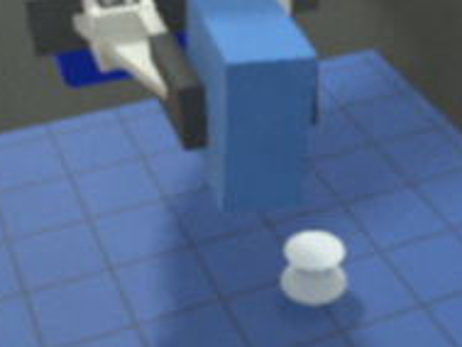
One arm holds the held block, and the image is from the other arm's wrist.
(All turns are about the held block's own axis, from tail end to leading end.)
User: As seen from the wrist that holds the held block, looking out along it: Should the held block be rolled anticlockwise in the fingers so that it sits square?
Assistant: no
